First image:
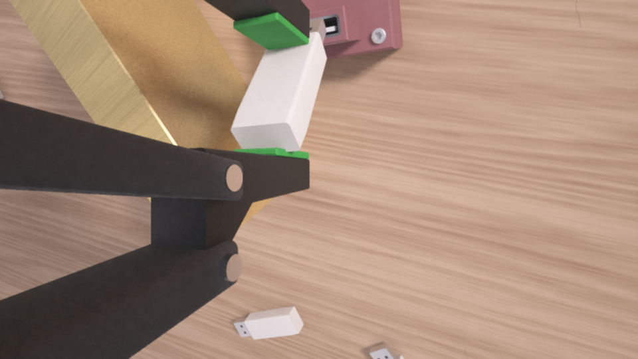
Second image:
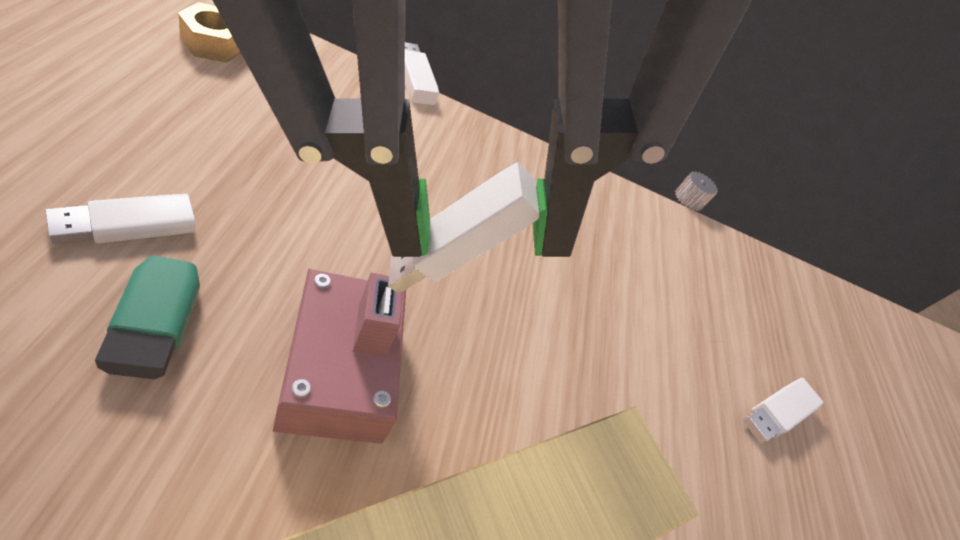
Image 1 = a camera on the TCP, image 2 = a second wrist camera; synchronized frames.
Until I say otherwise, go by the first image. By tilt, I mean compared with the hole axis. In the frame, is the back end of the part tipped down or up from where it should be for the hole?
down

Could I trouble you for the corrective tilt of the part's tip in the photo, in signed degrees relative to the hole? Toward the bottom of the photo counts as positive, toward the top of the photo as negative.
+29°

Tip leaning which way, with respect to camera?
Away from the camera.

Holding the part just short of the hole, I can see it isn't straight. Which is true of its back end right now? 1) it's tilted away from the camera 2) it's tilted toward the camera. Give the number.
2
